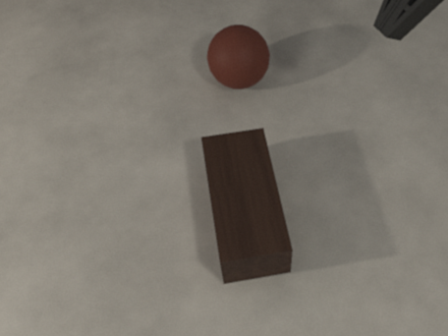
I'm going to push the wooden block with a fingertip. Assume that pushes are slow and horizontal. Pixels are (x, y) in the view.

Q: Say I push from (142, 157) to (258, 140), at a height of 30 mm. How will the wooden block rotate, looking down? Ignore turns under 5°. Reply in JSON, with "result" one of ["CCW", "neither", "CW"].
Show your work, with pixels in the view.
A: In the view, it goes mostly right.
The center of mass is at (244, 202). Projected to the push's height, it's at (243, 194).
The push's line passes above the center of mass.
Pushing right, above the center of mass, turns it clockwise.
Answer: {"result": "CW"}
